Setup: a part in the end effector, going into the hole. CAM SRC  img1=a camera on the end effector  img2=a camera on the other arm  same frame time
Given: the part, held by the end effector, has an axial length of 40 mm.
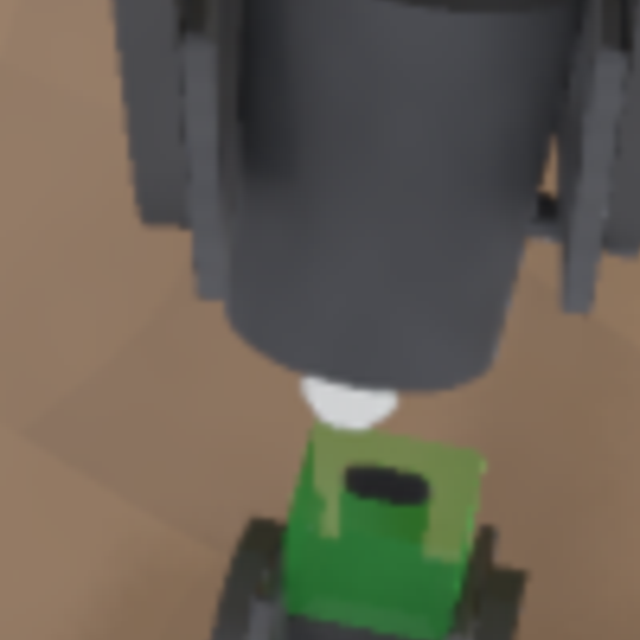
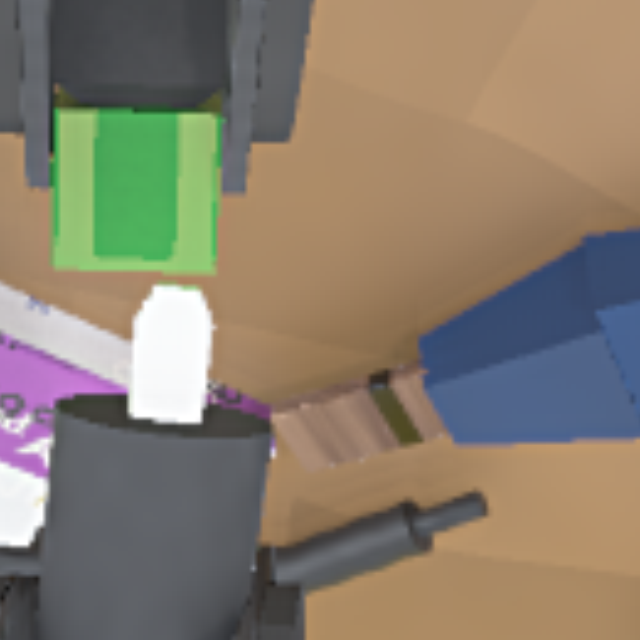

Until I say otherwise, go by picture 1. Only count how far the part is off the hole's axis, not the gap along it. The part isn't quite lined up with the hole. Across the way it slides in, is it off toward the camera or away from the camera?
away
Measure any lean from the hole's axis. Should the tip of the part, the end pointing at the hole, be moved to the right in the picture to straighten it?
Yes
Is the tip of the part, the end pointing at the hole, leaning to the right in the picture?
No
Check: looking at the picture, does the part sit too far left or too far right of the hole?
Too far left
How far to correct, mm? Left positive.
-2.9 mm
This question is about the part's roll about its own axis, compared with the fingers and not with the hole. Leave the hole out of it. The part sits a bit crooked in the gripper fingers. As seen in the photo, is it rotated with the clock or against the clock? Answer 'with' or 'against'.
with
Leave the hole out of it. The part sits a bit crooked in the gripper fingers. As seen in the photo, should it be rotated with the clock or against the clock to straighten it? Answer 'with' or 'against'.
against
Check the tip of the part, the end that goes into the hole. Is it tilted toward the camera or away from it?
Away from it
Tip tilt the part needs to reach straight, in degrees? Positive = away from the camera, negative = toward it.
-5°
